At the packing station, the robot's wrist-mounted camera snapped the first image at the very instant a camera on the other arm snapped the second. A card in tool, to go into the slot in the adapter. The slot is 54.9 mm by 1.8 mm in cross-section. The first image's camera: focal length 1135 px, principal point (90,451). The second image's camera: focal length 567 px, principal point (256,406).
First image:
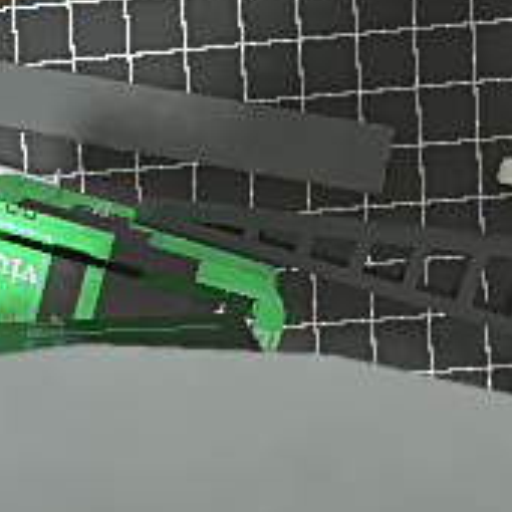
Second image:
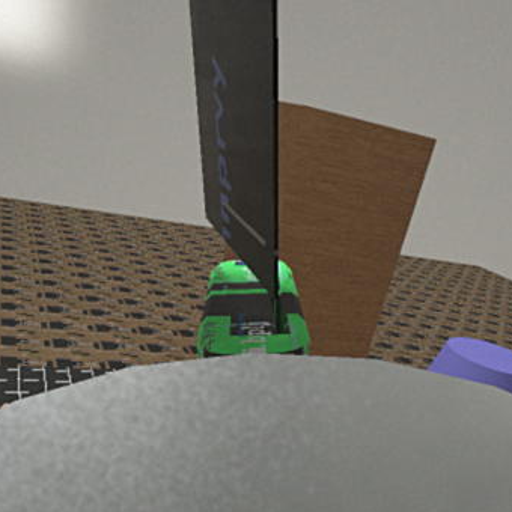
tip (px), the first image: (83,321)
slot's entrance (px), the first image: (102,264)
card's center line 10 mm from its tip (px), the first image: (84,335)
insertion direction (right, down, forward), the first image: [0.12, -0.31, 0.94]
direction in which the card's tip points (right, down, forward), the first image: [-0.01, -0.34, 0.94]
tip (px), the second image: (236,252)
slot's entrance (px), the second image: (275,291)
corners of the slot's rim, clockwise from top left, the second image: (267,264), (273,263), (286,331), (276,331)
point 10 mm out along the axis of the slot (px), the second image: (274,248)
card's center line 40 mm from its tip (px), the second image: (226,42)
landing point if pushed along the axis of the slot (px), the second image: (238,292)
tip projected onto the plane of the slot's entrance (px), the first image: (89,311)

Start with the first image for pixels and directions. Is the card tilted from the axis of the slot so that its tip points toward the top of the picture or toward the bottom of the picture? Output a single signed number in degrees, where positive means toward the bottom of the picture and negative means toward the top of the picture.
-2

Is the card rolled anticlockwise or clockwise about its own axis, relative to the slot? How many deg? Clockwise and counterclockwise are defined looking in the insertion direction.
anticlockwise, 17°

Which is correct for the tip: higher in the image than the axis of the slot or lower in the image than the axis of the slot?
lower

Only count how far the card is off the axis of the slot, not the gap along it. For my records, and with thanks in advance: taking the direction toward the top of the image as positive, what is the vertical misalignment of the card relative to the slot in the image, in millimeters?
-8.3 mm
